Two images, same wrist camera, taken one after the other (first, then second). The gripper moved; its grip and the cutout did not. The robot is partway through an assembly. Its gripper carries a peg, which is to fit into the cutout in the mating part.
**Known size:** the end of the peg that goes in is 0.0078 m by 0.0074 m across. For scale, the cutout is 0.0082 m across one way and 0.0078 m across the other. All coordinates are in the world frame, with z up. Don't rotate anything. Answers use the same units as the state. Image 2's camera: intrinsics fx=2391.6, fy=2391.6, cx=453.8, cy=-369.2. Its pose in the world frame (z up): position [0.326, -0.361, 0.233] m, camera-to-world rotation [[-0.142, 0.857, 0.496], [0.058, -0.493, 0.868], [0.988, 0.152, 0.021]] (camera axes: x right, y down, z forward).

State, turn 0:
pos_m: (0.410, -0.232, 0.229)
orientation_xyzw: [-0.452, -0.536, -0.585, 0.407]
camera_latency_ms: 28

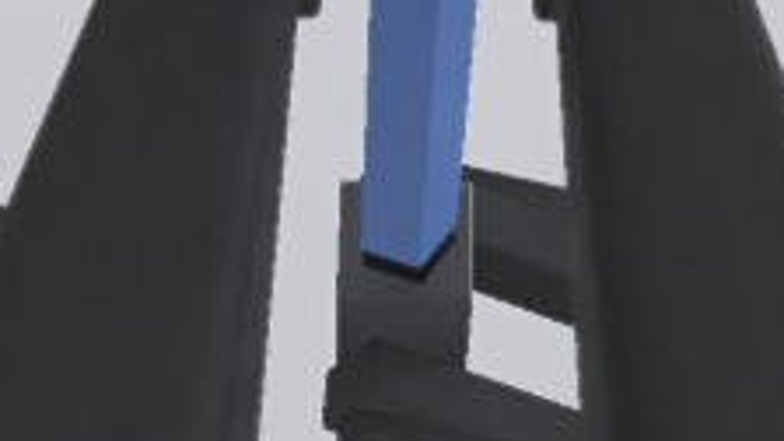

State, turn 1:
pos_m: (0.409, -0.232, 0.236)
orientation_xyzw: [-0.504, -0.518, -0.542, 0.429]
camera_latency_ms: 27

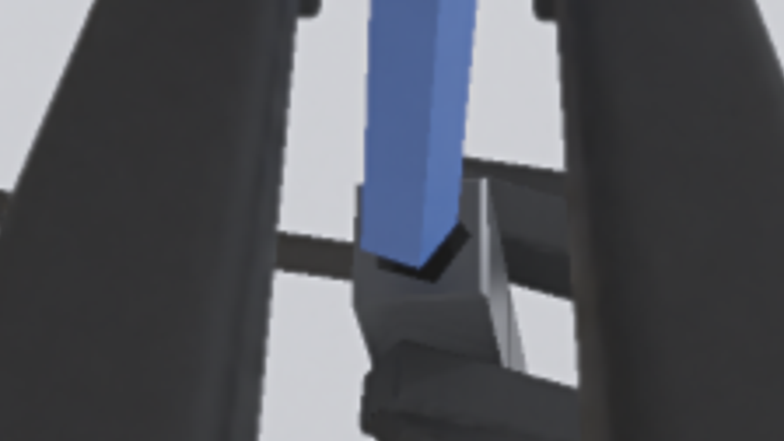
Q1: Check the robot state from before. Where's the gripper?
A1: (0.409, -0.232, 0.236)

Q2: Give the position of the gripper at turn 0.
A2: (0.410, -0.232, 0.229)
